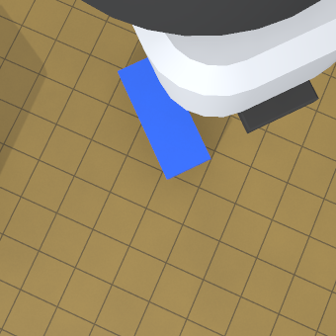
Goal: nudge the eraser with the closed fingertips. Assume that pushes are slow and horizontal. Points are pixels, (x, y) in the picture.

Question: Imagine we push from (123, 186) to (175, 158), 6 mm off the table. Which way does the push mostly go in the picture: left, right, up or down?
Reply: right

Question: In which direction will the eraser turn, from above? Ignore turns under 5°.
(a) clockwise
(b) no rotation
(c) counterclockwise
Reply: c
